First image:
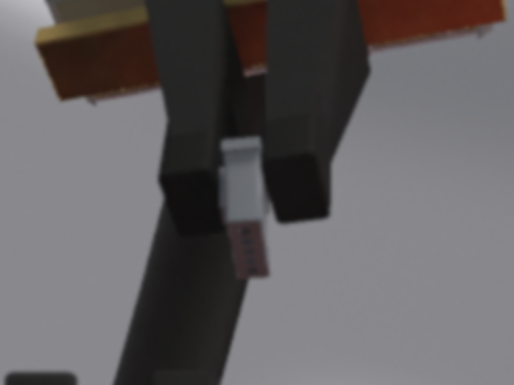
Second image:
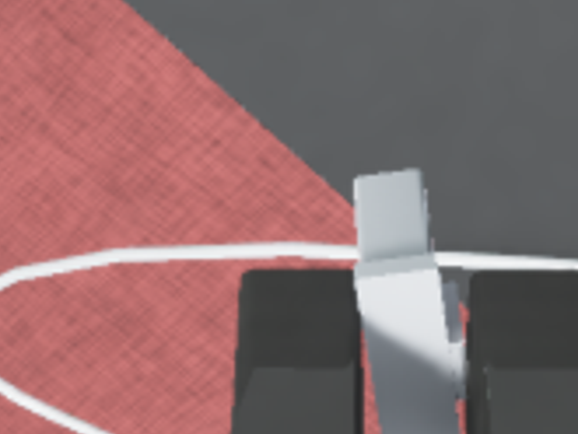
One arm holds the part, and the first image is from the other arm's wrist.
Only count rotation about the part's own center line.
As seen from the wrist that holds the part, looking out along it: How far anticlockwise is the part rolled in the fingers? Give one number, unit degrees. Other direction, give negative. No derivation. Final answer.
8

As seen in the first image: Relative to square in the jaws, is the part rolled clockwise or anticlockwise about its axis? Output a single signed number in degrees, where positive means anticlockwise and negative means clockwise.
-8

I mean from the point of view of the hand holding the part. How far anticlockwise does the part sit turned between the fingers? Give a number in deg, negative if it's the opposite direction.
8

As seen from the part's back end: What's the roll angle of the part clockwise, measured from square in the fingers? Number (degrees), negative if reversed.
-8

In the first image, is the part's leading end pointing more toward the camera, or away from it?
Toward
